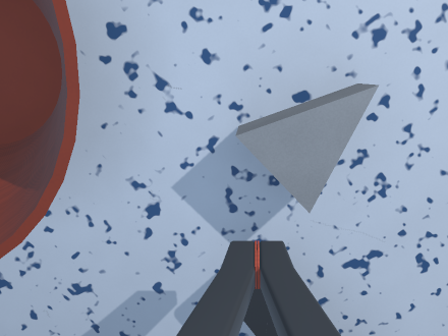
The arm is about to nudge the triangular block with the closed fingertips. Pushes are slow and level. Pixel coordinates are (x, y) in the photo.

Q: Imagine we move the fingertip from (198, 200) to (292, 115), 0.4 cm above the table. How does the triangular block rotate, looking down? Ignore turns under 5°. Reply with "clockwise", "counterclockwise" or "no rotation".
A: clockwise
